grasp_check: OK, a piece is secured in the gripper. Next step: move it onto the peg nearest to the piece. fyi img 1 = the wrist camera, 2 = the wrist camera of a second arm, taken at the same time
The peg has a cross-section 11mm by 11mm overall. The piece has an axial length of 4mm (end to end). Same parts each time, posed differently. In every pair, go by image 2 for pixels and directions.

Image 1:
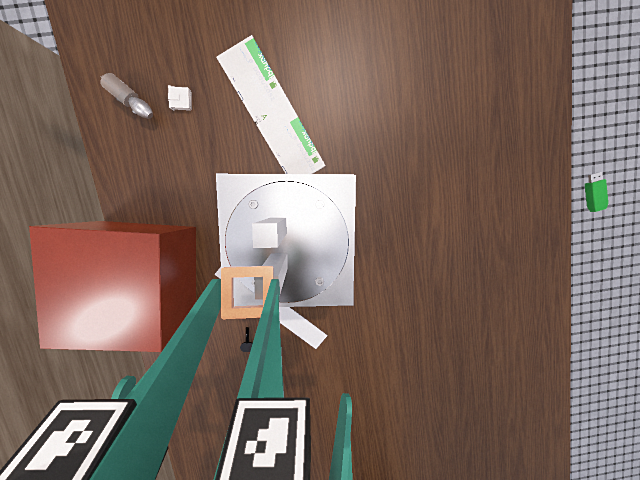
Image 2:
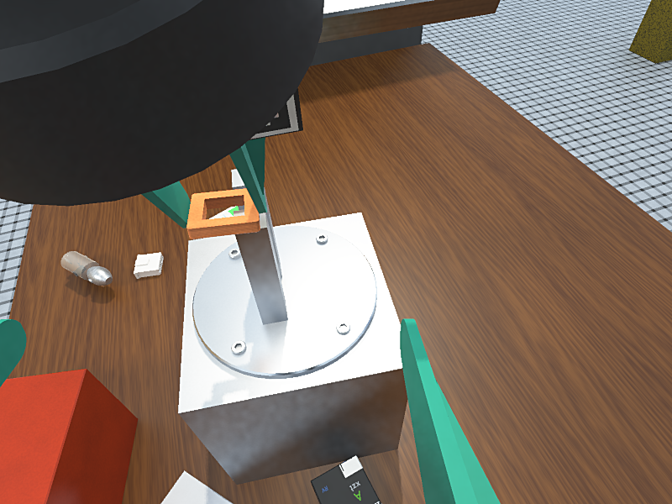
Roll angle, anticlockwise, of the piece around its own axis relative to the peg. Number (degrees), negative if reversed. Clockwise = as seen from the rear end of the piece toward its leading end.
0
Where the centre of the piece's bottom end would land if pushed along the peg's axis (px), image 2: (227, 223)

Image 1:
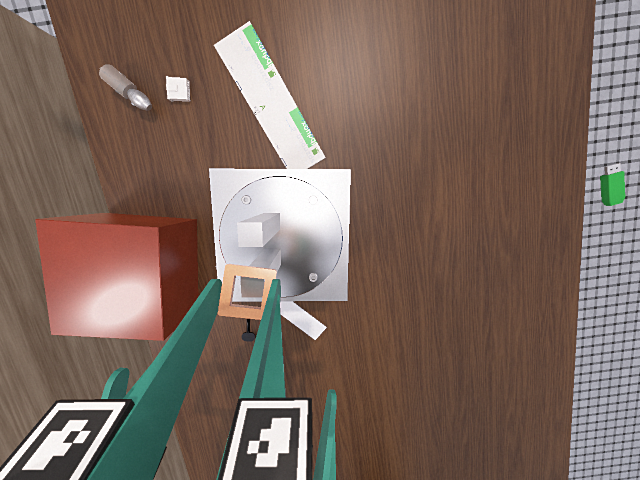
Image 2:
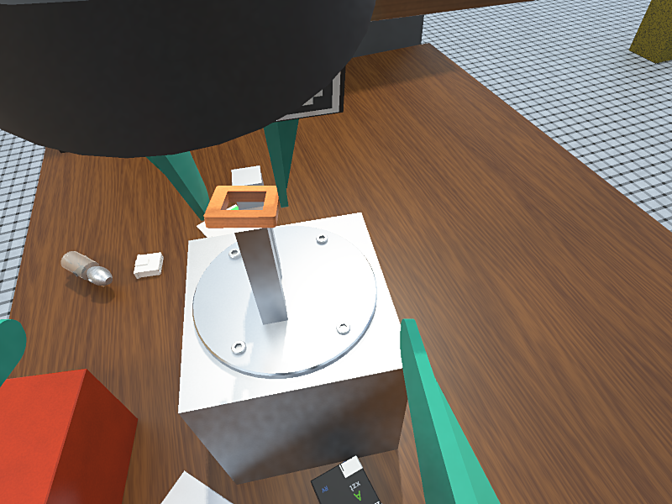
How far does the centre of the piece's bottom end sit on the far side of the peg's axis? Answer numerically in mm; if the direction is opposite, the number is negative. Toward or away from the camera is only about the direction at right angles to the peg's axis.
-0.4
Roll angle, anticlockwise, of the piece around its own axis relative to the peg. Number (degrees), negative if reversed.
-9
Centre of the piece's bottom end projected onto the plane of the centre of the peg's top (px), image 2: (248, 220)
